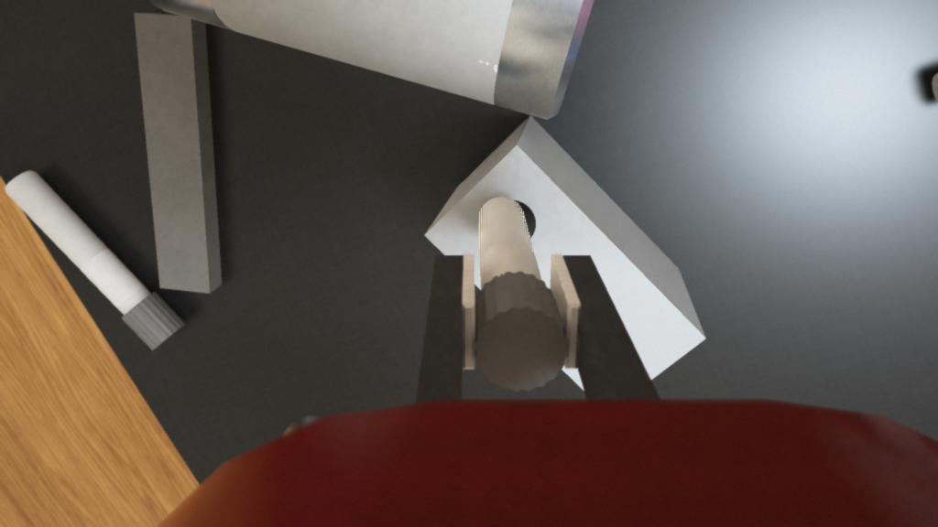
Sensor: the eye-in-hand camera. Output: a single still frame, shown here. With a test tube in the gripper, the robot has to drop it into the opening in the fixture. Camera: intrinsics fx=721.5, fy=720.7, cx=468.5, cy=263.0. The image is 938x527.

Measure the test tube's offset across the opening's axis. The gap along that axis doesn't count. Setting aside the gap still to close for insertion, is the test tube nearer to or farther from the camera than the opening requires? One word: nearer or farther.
nearer
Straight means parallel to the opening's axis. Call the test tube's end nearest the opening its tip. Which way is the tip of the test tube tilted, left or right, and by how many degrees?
Left, 8 degrees
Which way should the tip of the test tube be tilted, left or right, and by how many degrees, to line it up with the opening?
Right, 8 degrees
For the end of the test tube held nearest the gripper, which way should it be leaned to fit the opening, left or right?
left
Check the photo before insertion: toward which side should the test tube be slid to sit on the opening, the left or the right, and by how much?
The right, 2.7 mm
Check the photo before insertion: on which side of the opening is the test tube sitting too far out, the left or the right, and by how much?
The left, 2.7 mm
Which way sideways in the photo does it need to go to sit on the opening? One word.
right
